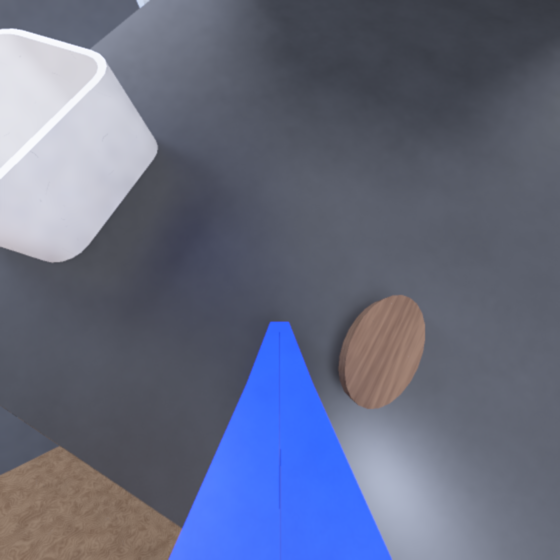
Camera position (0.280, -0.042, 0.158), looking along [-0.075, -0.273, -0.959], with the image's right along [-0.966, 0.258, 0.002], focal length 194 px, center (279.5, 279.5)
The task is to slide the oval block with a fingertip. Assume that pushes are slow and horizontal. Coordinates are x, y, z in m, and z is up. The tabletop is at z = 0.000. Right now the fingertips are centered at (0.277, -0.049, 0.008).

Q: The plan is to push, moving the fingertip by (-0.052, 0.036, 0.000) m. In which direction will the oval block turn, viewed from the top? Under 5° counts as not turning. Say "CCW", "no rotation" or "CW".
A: CCW

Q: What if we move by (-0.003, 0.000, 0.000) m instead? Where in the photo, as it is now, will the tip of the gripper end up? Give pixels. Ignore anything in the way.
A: (283, 325)
